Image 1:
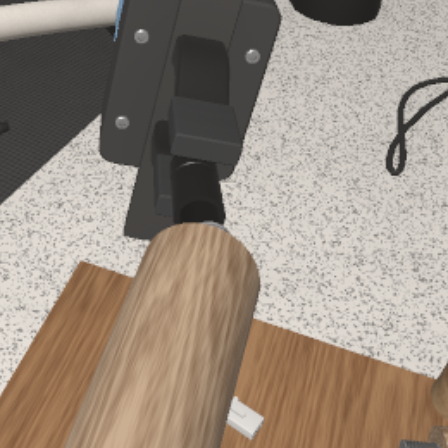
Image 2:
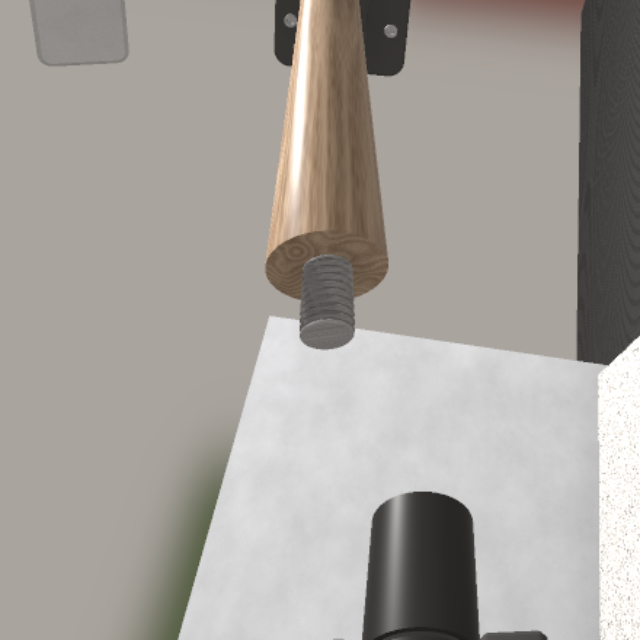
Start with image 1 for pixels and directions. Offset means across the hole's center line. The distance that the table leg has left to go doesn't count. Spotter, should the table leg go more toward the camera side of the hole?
No
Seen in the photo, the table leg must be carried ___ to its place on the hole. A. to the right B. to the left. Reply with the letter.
B
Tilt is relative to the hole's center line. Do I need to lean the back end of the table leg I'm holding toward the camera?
No.
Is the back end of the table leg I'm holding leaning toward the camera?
Yes.
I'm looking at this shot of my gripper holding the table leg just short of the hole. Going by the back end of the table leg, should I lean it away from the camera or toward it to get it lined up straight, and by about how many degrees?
Away from the camera, 10.9°
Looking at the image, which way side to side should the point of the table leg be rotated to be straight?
Left
